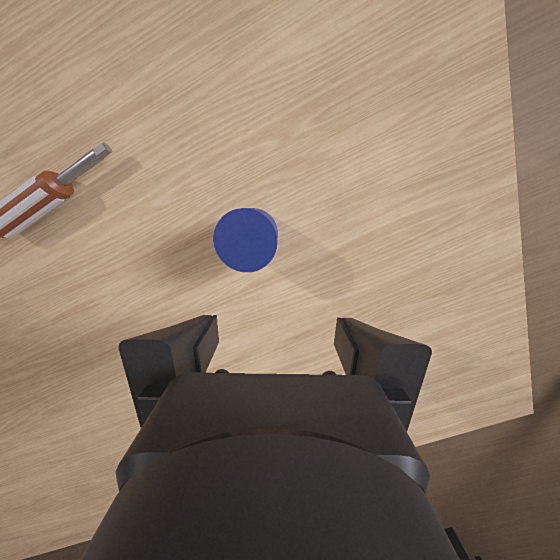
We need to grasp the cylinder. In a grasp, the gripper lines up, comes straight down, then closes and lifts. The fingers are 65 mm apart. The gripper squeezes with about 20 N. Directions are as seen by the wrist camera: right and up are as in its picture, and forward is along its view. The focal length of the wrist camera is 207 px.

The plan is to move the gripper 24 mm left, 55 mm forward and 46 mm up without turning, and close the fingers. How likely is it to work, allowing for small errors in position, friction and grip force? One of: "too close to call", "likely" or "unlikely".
likely
